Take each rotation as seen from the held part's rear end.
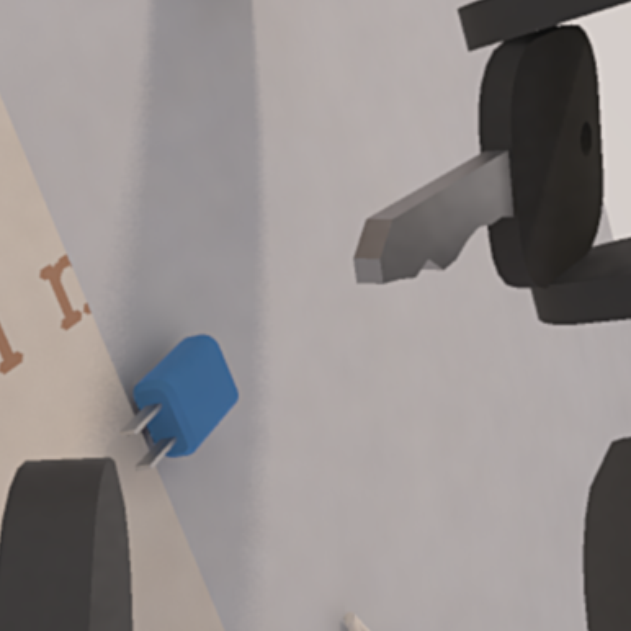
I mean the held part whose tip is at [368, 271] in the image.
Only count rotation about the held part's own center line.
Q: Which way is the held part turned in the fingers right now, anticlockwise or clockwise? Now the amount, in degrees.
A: anticlockwise, 11°

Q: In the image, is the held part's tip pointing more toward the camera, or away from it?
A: toward
